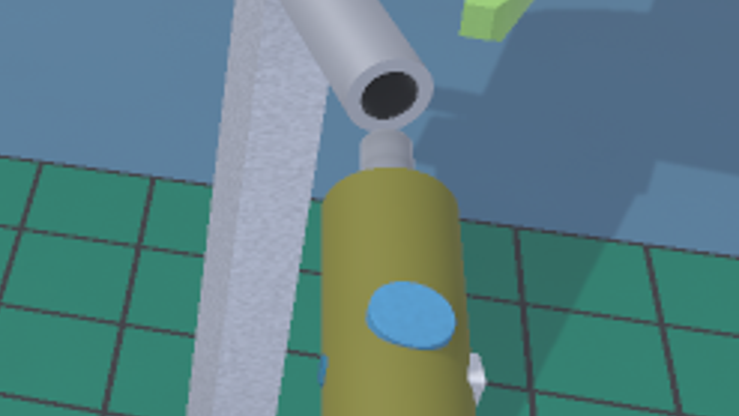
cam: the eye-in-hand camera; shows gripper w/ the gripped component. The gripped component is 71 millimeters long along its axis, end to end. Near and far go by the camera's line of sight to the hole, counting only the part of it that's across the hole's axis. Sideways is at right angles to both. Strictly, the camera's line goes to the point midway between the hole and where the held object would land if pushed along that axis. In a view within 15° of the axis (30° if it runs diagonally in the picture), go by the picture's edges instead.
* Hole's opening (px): x=389, y=95
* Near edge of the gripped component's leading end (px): x=375, y=128
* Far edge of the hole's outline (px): x=400, y=113
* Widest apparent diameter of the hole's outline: 56 px
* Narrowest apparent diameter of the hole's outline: 41 px
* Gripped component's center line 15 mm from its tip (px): x=391, y=265
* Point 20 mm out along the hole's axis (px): x=471, y=221
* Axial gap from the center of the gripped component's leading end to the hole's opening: 7.5 mm
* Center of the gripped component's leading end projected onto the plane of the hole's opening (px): x=359, y=101
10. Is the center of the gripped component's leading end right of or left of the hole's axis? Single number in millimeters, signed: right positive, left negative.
-2.7
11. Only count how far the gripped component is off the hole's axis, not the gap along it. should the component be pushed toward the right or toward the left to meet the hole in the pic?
toward the right
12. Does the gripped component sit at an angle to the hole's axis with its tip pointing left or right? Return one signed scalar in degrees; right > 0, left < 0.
19
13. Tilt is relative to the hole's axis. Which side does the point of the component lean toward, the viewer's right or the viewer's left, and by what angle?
The viewer's right, 19°
